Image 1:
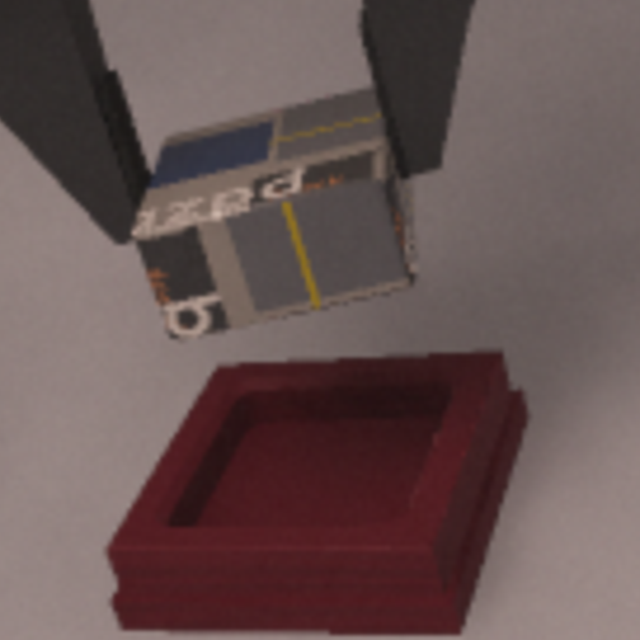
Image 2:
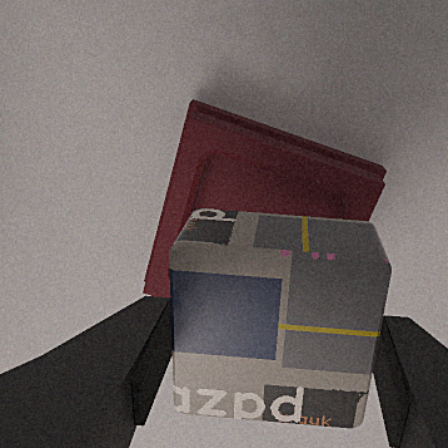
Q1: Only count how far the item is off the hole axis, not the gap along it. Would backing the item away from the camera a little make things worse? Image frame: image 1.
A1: Yes

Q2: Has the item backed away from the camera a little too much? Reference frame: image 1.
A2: Yes

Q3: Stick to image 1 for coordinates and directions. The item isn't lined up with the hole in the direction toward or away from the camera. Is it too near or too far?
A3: Too far

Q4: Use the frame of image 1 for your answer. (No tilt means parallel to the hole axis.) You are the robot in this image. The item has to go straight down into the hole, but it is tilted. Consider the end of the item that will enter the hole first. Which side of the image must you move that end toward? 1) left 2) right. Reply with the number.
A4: 1

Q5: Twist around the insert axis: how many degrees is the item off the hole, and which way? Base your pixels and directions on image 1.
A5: 15°, counterclockwise

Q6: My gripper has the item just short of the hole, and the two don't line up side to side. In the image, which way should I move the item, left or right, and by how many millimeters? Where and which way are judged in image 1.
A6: Left, 7.1 mm

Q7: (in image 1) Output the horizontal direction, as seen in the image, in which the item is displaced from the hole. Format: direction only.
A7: right

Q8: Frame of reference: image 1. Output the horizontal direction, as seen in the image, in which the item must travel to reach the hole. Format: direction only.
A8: left
